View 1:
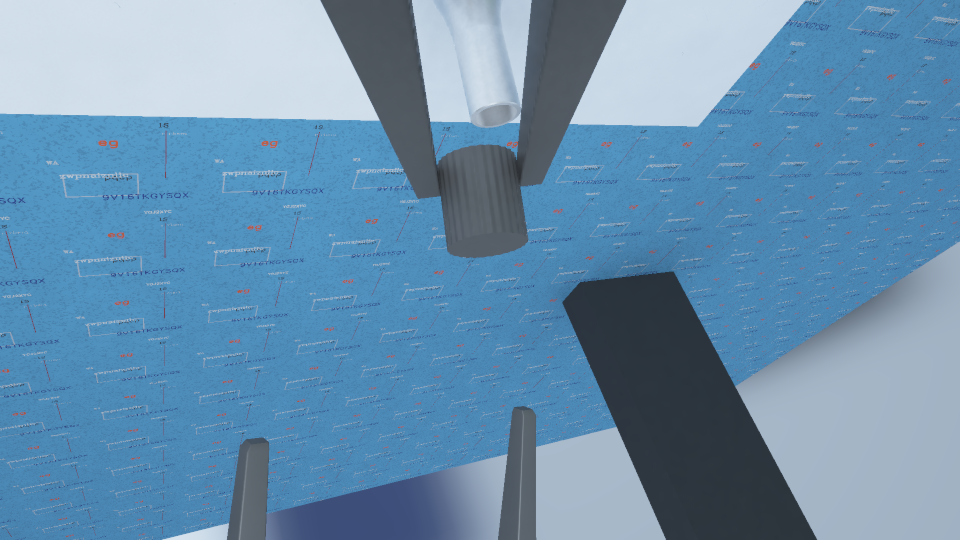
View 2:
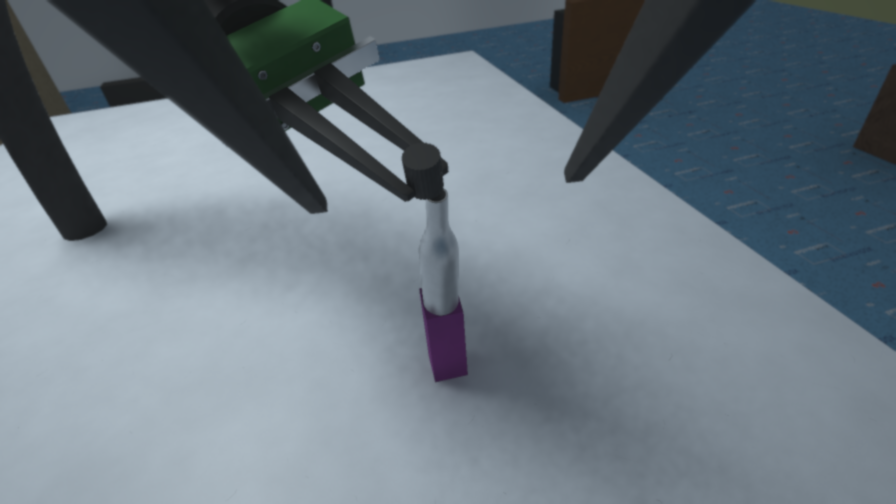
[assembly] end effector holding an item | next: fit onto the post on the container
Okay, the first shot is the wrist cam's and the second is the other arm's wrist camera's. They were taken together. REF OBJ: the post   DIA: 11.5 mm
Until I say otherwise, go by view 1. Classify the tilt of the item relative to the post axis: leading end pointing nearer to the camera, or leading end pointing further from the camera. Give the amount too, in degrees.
Further, 1.0 degrees

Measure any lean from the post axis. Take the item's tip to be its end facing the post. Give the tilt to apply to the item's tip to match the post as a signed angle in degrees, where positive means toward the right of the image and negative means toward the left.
-4.0°

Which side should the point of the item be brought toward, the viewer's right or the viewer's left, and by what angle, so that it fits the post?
The viewer's left, 4.0°
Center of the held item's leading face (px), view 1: (476, 162)
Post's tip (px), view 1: (496, 115)
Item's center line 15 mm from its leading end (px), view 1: (485, 227)
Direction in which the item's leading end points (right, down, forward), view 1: [-0.13, -0.96, 0.25]
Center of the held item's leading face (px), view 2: (425, 186)
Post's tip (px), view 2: (436, 194)
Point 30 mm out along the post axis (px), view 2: (434, 146)
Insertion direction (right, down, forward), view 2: [0.01, 0.61, 0.79]
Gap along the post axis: 10 mm
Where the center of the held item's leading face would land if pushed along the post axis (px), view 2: (426, 201)
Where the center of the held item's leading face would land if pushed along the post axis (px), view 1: (467, 121)

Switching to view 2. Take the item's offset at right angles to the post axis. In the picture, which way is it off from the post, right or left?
left

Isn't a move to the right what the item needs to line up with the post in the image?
Yes
